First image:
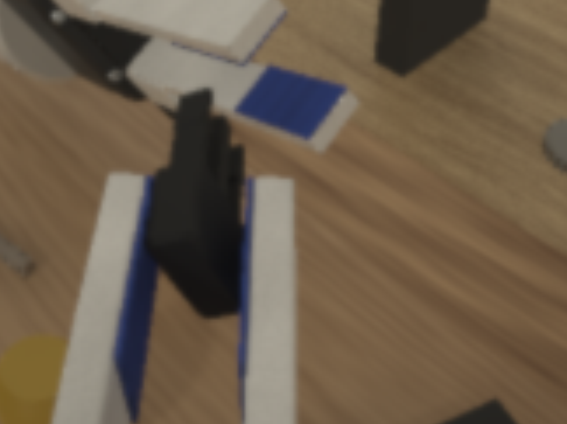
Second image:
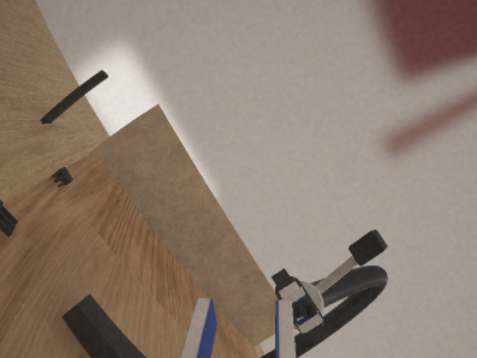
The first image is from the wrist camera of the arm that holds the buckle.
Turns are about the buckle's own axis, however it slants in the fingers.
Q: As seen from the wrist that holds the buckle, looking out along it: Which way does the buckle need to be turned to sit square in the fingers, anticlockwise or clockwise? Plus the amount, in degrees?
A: 22 deg clockwise

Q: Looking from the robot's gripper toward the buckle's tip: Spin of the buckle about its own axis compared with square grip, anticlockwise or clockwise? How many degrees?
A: 22 deg anticlockwise

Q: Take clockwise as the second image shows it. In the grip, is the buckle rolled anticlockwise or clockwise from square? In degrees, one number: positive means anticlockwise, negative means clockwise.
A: -22
